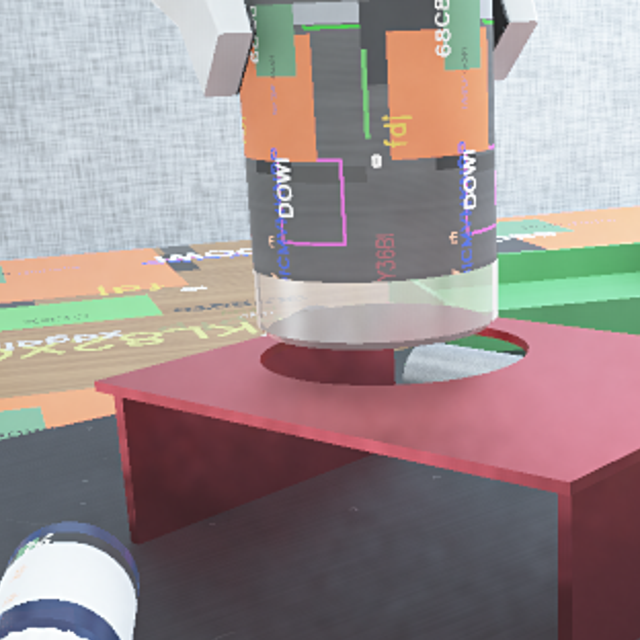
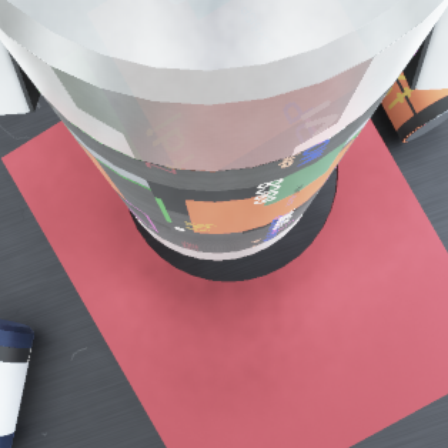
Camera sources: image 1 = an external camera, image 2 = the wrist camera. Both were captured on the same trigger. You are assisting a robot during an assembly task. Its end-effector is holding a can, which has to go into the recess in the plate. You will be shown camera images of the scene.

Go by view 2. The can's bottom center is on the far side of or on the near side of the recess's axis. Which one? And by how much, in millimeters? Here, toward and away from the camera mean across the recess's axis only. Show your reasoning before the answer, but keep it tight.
View 2: bottom at [218, 161], recess at [229, 174]
View 1: bottom at [378, 324], recess at [394, 351]
Let g be the gap along the axis, d the offset away from view 2's camera, and s the offset to the right in view 2
s ≈ -3.2 mm
In view 2 it looks 3.5 mm out along the axis: 0.29 g + 0.96 d + 0.03 s = 3.5
In view 1 it looks 6.5 mm out along the axis: 0.97 g + 0.22 d + 0.07 s = 6.5
Solving: g = 6.5 mm, d = 1.8 mm
Final answer: 1.8 mm to the far side

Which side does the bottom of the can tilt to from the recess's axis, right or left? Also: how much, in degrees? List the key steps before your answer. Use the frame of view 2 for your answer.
Bottom at [218, 161]
50 mm back along its center line: [216, 72]
If it were straight, that would be at [215, 74]
The difference has a component of 1.2 px right
At about 5.22 px/mm, that's 1.2 / 5.22 = 0.2 mm
Its upper end leans asin(0.2 / 50) = 0° that way
Final answer: 0°

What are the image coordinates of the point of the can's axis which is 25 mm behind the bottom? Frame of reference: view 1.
[373, 220]

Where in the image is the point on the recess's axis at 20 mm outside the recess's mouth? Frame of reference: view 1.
[390, 269]

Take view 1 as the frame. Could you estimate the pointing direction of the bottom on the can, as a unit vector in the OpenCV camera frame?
[0.03, 0.95, 0.32]

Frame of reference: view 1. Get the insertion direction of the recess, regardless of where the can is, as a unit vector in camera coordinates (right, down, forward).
[0.04, 0.94, 0.33]

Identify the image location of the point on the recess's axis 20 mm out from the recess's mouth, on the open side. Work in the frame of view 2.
[230, 150]

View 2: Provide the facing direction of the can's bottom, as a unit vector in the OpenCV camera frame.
[0.06, -0.02, 1.00]

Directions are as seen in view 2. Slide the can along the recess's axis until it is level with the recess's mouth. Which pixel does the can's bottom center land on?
[218, 168]

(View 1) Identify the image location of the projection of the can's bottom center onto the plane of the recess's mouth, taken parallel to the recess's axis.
[379, 351]
